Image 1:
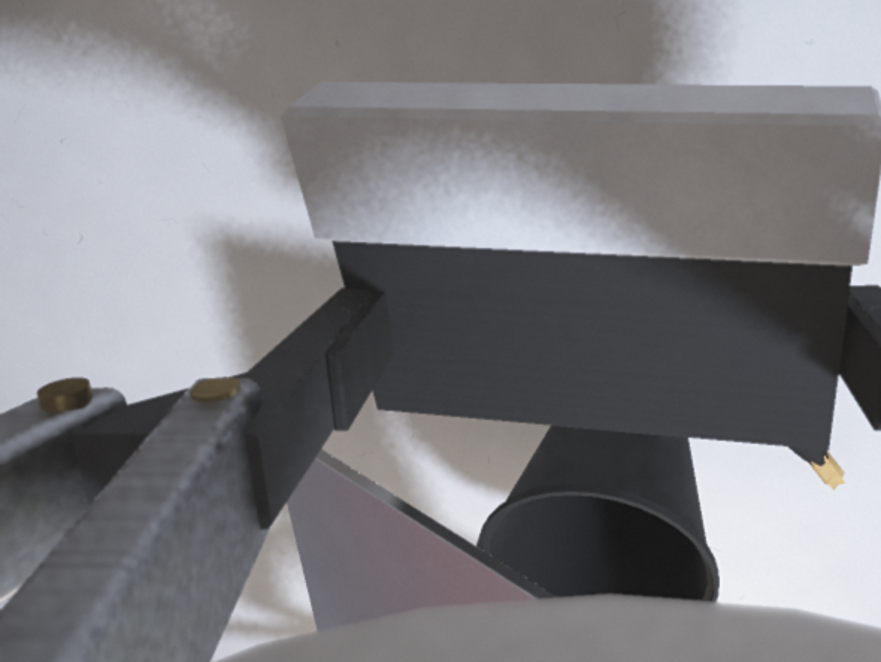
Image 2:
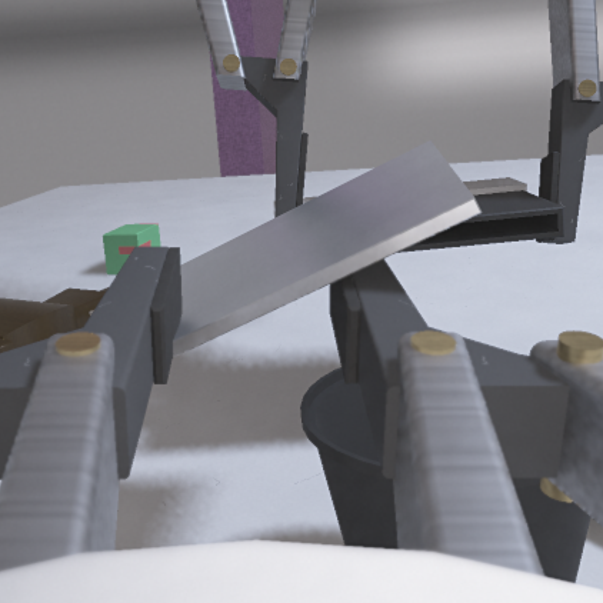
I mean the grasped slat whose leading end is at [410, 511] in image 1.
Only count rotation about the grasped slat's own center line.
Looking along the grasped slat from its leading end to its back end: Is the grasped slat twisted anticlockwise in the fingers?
No
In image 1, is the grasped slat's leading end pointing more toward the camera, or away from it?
Toward
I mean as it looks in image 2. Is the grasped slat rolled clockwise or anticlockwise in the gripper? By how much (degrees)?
Anticlockwise, 28 degrees
